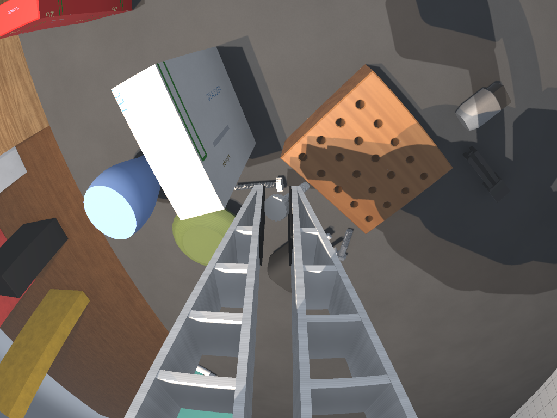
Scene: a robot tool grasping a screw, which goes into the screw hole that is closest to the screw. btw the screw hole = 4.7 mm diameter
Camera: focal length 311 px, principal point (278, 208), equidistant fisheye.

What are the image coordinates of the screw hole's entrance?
(302, 157)
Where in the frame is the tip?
(305, 186)
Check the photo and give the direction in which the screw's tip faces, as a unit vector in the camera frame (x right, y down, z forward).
[0.42, -0.32, 0.85]
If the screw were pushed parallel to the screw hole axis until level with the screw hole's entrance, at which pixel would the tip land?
(307, 156)
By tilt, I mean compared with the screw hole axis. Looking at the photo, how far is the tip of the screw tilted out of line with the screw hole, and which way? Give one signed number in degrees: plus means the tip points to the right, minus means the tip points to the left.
19°
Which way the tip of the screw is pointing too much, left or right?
It points too much to the right.
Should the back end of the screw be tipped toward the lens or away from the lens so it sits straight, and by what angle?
Away from the lens, 12°
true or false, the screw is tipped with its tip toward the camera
false
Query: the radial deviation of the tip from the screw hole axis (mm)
3 mm
